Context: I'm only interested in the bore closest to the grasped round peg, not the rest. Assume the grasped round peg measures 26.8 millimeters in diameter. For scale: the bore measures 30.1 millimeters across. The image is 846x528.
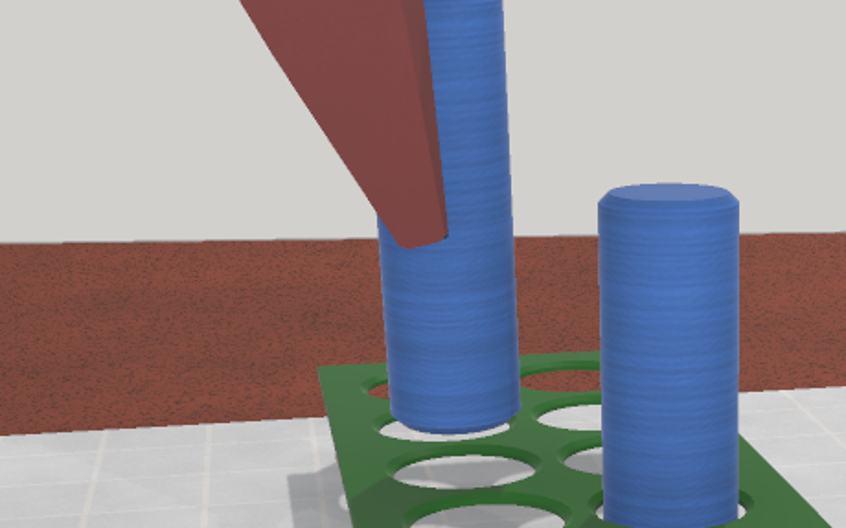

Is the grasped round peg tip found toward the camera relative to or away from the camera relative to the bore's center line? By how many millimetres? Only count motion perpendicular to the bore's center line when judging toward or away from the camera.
toward, 5.0 mm

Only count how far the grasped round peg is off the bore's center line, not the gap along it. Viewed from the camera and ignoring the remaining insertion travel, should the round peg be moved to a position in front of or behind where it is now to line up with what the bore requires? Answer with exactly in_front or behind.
behind

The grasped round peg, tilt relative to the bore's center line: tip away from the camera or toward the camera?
away

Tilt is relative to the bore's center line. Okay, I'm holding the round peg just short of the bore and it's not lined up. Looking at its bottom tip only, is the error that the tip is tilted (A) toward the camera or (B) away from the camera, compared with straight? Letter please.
B

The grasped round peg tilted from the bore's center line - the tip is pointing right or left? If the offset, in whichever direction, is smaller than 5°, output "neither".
neither

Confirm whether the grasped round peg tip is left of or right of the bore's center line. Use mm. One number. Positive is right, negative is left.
-1.2

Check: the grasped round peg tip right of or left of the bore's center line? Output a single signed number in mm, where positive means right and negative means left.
-1.2

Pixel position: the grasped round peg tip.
[456, 417]

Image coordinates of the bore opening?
[464, 465]

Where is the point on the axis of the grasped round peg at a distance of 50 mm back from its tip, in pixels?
[442, 176]

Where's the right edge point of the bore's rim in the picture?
[535, 462]

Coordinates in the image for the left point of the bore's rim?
[392, 468]

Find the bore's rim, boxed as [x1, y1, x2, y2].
[392, 446, 535, 486]

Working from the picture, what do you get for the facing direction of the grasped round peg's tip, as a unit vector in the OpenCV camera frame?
[0.01, 0.93, 0.36]

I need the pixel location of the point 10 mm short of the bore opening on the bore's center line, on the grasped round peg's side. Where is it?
[462, 419]

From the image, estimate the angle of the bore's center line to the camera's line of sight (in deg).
74°

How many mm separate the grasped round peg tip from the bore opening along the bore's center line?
11.9 mm

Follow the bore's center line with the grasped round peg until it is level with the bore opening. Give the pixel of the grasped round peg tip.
[459, 472]
